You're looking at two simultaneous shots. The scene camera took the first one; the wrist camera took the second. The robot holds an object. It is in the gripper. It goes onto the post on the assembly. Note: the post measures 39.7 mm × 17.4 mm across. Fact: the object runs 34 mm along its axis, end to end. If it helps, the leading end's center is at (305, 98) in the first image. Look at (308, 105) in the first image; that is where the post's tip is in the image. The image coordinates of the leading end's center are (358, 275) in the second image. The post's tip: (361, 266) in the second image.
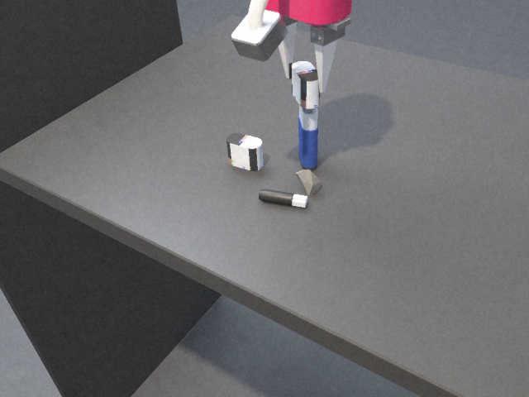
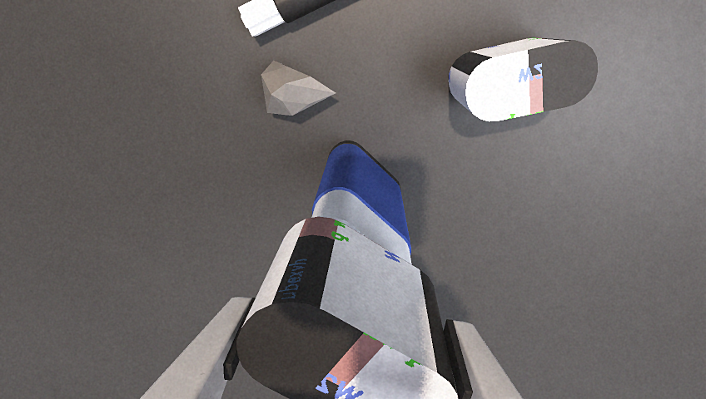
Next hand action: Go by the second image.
Roll the object 11° clockwise, as seen from its back end. Move the object 0.7 mm right and 5.4 mm farther from the camera. Then guide it straight on.
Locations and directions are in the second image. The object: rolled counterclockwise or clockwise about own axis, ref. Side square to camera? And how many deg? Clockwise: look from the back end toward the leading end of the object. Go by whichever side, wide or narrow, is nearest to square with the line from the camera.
29° clockwise
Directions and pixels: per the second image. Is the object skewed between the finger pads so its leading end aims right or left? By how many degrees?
1° right
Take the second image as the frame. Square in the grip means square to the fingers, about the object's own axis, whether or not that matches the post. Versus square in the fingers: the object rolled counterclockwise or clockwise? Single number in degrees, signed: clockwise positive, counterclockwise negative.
27
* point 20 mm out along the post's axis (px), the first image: (308, 89)
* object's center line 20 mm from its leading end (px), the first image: (305, 82)
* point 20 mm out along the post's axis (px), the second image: (359, 311)
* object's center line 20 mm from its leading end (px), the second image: (353, 327)
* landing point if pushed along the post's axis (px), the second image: (359, 251)
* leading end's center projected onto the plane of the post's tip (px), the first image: (305, 107)
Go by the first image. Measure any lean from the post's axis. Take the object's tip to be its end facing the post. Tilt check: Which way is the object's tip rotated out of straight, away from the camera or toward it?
The tip is rotated 2° away from the camera.
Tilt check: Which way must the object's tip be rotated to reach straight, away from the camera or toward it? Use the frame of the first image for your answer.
The tip must be rotated 2° toward the camera.
